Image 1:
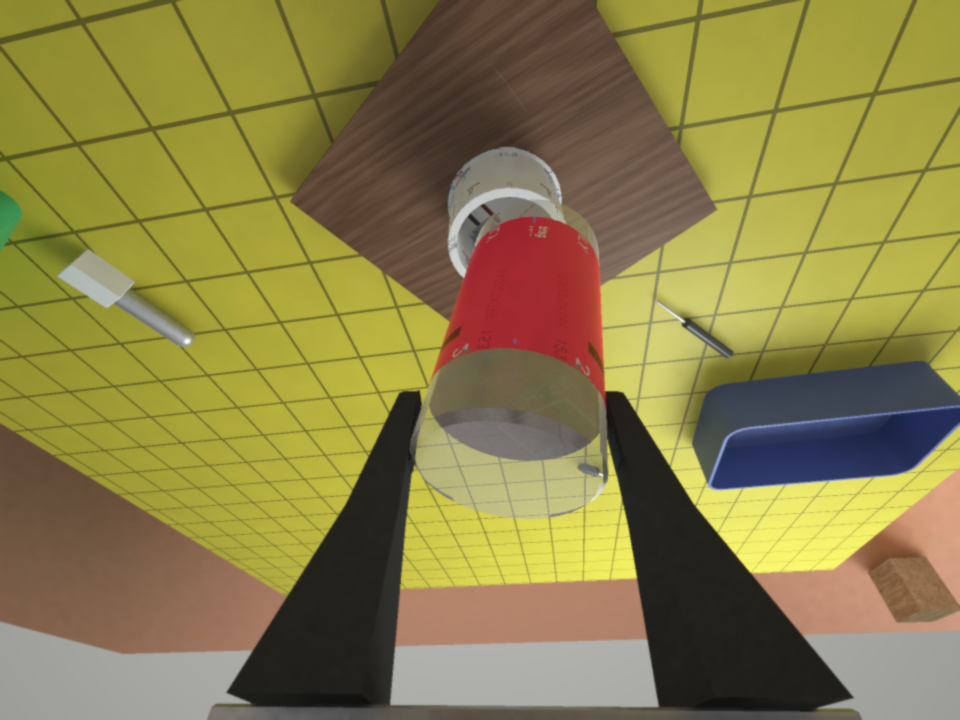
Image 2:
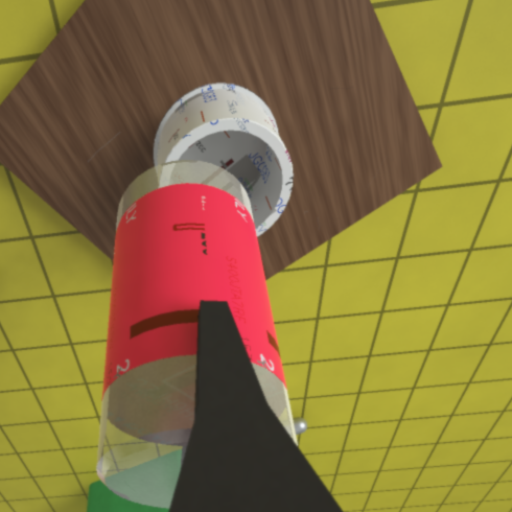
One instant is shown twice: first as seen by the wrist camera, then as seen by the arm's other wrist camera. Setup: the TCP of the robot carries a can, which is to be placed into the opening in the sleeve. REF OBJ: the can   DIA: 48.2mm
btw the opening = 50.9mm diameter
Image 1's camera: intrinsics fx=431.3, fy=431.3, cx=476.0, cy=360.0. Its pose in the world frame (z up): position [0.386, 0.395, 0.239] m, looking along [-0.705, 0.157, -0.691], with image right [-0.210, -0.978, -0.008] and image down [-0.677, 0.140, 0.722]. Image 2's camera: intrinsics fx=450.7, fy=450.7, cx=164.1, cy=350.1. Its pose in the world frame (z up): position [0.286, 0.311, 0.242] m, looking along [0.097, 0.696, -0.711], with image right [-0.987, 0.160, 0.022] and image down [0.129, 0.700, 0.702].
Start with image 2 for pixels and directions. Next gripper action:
Tilt the can's back end 2.9° to the right and 8.9° nearer to the camera, pivoting on its leading end. Shift the can 18.2 mm to the right and 14.1 mm further from the camera. Then push it straight in.
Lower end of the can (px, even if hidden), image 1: (535, 255)
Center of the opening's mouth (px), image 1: (507, 245)
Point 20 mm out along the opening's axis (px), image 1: (509, 268)
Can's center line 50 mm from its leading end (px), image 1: (523, 341)
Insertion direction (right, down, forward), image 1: [0.01, -0.72, 0.69]
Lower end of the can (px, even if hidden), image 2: (183, 217)
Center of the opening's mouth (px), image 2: (225, 190)
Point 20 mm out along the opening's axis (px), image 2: (230, 211)
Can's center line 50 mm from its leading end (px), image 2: (189, 323)
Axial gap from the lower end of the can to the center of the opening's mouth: 42.3 mm
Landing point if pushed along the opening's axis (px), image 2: (178, 169)
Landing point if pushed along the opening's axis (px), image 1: (527, 205)
